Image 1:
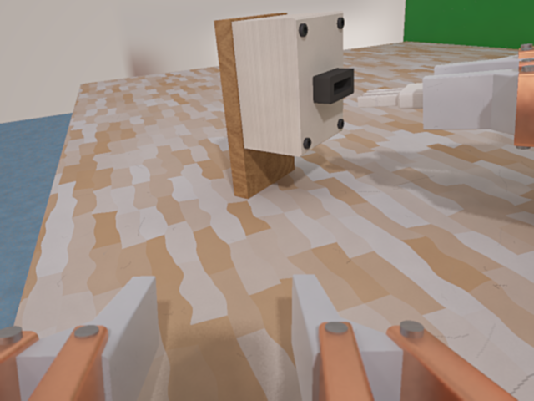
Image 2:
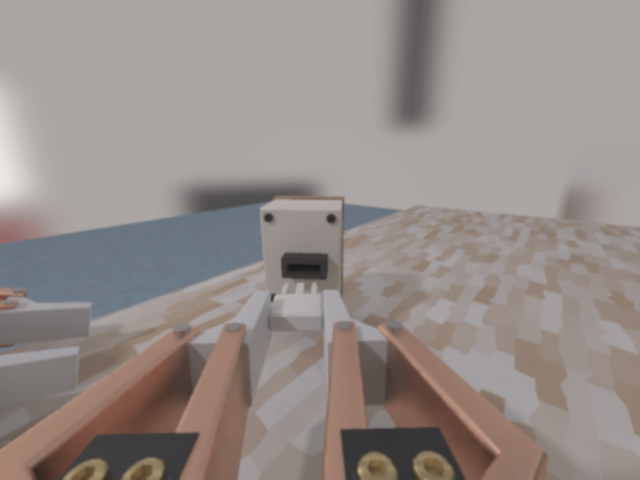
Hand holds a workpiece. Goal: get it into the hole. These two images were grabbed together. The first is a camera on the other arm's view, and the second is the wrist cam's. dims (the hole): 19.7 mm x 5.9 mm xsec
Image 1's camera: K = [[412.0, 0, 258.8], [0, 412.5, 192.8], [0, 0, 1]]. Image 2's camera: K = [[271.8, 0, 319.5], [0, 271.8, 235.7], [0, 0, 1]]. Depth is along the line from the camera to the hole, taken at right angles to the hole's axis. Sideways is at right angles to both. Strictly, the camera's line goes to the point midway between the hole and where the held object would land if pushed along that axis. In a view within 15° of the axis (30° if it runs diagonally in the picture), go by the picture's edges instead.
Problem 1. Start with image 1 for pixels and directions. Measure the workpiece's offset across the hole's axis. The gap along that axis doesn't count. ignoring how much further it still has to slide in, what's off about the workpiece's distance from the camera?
it's too far
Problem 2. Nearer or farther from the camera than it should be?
farther
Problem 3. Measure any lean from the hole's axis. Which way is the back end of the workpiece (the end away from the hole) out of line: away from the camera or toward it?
Away from the camera
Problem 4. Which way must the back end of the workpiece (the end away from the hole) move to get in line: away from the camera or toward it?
Toward it
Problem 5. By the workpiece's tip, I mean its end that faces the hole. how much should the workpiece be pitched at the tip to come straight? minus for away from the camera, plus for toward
-6°
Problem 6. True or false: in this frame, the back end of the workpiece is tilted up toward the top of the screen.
True
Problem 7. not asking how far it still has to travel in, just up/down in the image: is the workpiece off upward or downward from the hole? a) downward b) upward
a
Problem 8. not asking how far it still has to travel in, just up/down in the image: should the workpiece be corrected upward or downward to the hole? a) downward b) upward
b
